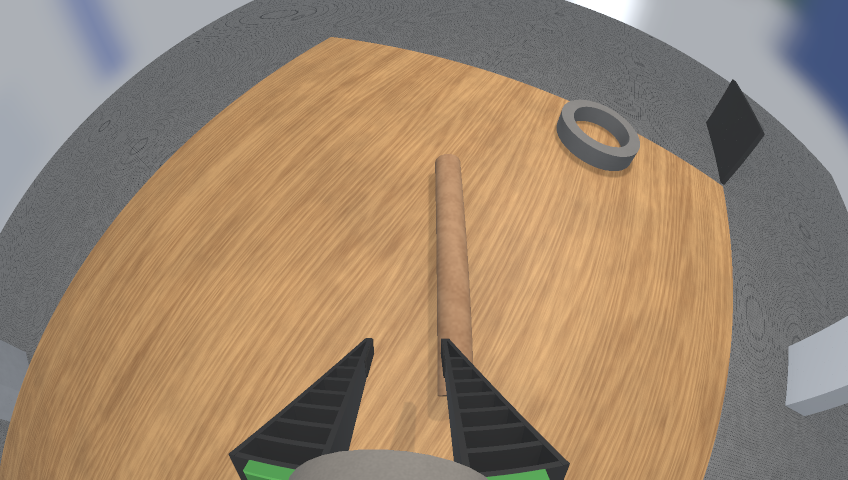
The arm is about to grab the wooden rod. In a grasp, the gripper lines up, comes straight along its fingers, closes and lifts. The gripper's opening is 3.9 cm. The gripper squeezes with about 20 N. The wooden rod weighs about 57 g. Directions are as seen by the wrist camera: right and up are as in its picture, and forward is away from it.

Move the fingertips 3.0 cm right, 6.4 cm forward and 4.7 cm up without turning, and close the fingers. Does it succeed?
Yes

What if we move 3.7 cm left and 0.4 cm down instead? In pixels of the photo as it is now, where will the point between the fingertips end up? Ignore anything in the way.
[344, 350]

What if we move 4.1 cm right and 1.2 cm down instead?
[476, 364]

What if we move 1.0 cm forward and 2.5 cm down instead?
[408, 378]

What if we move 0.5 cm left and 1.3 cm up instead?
[397, 325]
